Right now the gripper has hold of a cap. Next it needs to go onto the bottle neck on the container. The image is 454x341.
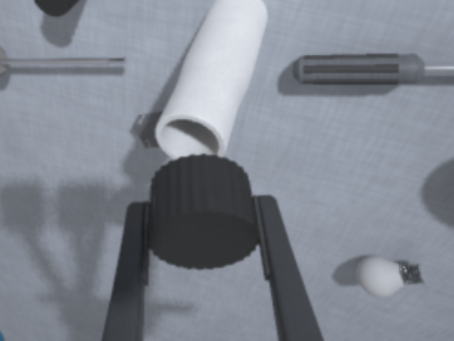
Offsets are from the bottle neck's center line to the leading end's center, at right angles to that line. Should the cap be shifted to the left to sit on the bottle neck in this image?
Yes
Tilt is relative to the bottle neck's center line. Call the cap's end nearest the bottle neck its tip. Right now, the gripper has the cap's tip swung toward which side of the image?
Left
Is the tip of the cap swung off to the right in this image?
No.
